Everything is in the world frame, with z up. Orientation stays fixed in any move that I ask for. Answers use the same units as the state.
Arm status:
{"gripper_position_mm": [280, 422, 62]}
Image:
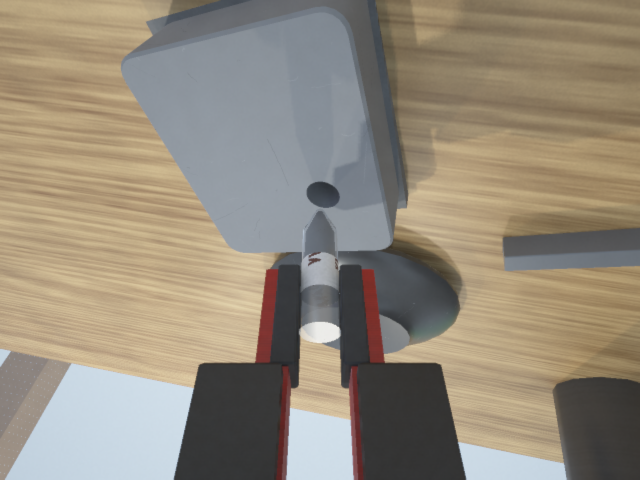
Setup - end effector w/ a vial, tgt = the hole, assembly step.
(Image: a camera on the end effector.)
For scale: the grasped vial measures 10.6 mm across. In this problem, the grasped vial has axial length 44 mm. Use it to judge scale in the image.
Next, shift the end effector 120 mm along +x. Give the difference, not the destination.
[120, 0, 0]
